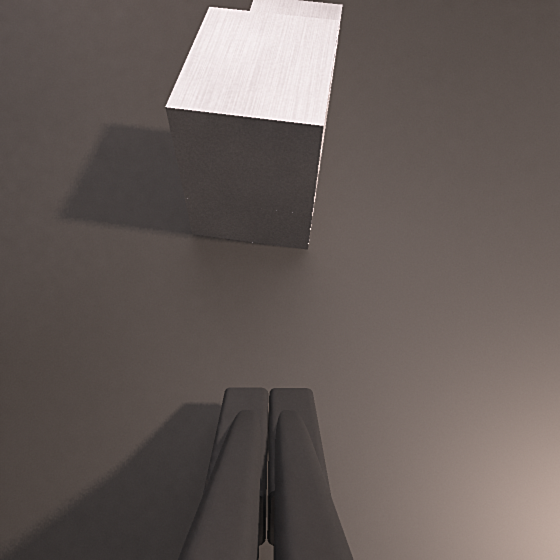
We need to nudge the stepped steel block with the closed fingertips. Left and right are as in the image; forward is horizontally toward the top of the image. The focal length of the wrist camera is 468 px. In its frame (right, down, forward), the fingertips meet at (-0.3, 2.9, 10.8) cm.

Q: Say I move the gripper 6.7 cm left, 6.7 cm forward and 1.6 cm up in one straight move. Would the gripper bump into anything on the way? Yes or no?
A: No
